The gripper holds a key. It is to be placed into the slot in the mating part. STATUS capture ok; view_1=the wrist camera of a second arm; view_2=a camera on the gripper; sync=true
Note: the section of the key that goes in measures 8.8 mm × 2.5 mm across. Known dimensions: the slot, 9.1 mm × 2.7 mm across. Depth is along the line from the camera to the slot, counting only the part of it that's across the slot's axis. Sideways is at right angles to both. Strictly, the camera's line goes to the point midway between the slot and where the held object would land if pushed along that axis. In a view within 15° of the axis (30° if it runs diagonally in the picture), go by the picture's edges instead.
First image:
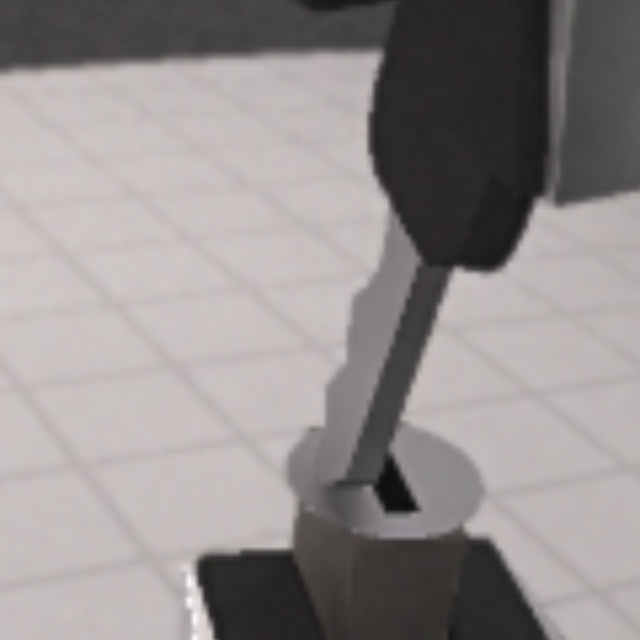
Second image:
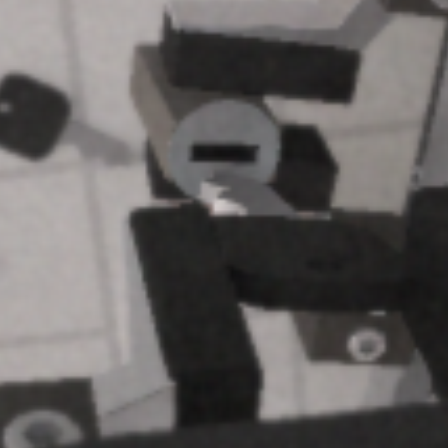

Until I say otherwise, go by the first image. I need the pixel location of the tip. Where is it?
[334, 475]
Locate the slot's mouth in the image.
[385, 476]
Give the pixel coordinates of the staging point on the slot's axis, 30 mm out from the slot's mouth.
[441, 95]
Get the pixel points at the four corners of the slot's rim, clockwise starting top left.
[350, 442], [385, 440], [421, 513], [385, 515]
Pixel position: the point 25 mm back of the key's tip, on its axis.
[437, 169]
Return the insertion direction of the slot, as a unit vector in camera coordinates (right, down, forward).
[-0.01, 0.81, 0.59]
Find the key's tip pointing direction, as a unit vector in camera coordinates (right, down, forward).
[-0.18, 0.79, 0.59]
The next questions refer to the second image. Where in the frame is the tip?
[220, 181]
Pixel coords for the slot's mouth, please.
[224, 152]
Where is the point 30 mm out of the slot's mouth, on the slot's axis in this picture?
[284, 262]
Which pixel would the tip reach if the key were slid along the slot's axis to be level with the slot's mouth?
[220, 180]
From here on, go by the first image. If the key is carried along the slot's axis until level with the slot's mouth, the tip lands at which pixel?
[334, 480]
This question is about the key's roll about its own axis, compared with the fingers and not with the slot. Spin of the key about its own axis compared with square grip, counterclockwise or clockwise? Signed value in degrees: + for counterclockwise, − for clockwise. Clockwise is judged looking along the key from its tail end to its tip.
-8
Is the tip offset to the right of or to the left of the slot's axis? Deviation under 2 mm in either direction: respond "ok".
left
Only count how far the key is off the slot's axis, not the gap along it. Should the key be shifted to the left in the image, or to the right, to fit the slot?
It should be shifted to the right.
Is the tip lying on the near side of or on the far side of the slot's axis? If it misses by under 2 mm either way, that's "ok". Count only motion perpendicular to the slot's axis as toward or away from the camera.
ok
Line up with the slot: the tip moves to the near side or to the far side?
far side
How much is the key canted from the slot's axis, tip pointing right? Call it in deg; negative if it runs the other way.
-9
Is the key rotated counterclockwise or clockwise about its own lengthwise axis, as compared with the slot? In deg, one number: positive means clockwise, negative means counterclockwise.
2
